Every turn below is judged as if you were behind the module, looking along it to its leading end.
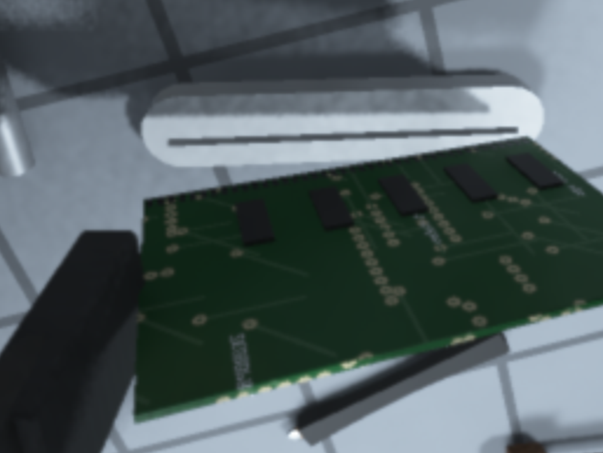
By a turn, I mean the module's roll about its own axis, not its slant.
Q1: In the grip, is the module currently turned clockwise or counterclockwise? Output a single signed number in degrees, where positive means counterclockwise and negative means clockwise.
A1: 2
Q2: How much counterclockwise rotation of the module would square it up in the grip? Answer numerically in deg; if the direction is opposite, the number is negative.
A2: -2
